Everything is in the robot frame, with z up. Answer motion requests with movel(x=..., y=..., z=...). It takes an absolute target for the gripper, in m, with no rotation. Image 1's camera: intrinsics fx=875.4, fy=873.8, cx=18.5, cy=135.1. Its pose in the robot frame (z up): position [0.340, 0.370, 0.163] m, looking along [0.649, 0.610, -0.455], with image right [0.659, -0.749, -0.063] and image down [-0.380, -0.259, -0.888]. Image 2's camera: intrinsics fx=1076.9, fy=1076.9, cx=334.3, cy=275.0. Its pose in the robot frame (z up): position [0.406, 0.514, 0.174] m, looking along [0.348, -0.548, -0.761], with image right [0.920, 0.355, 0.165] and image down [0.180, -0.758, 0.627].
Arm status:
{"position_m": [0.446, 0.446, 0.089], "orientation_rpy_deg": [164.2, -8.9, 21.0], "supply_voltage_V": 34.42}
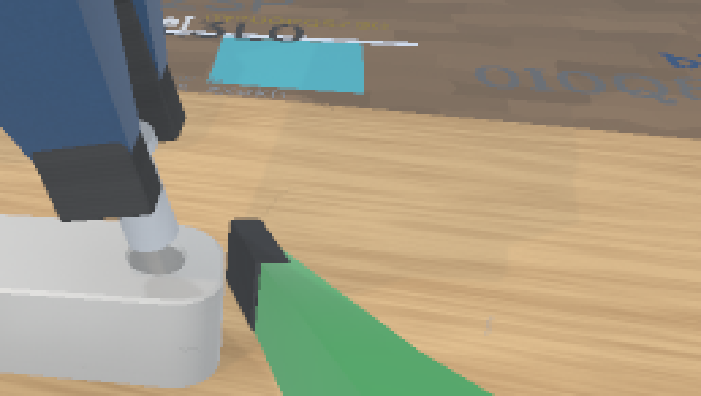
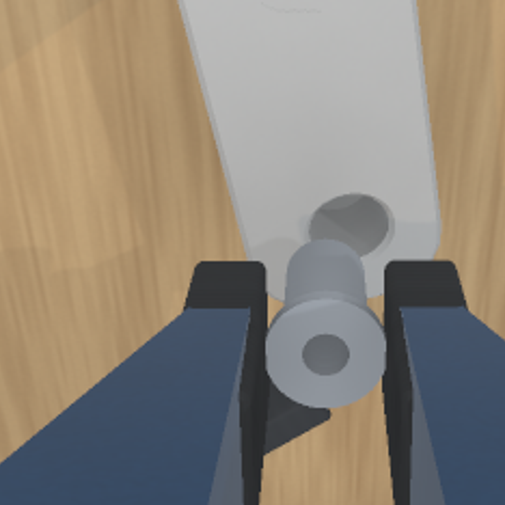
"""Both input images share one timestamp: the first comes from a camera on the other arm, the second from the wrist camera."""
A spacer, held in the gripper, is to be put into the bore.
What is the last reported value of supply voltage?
34.42 V

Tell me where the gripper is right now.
[0.446, 0.446, 0.089]

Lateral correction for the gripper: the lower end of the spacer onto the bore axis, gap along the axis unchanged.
movel(x=0.450, y=0.448, z=0.089)
